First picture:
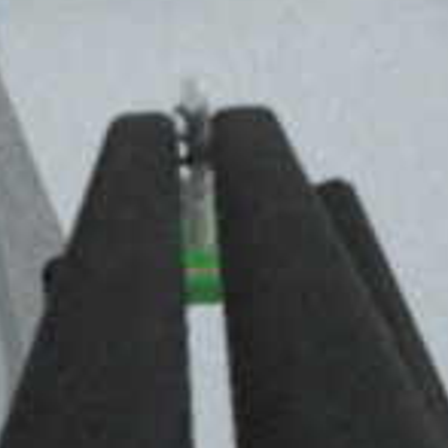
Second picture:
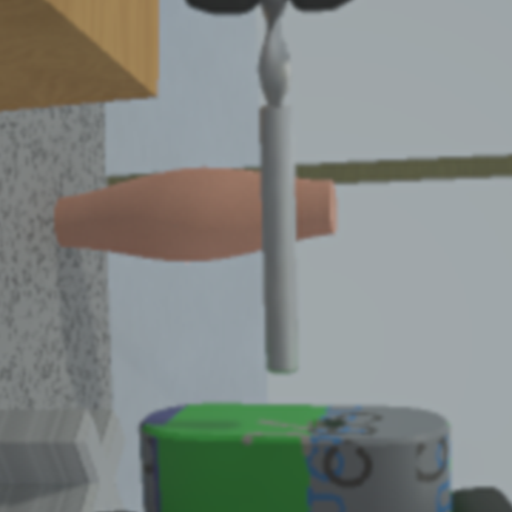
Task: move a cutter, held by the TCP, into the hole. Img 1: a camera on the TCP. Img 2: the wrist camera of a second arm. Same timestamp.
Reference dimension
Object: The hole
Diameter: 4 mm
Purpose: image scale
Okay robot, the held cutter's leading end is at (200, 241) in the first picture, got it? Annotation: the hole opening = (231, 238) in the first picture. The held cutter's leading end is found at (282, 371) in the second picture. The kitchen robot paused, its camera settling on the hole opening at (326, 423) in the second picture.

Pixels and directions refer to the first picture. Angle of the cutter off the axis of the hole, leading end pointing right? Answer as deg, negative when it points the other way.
0

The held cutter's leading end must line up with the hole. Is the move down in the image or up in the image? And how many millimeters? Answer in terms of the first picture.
1.6 mm up
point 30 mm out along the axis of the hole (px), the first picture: (232, 178)
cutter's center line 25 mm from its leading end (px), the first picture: (196, 191)
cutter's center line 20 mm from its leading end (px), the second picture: (277, 167)
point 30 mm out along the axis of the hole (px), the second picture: (320, 120)
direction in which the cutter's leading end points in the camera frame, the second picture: [0.02, 0.98, 0.18]
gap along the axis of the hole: 5.5 mm
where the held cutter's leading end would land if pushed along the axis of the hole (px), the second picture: (283, 426)
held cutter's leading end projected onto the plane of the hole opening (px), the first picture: (200, 250)

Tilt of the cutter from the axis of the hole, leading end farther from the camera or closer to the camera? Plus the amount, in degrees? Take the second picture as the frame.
0°

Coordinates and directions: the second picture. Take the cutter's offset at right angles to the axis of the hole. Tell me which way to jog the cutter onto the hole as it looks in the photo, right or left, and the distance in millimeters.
Right, 4.2 millimeters

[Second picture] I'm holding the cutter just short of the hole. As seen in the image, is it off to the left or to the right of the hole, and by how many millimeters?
To the left, 4.2 mm
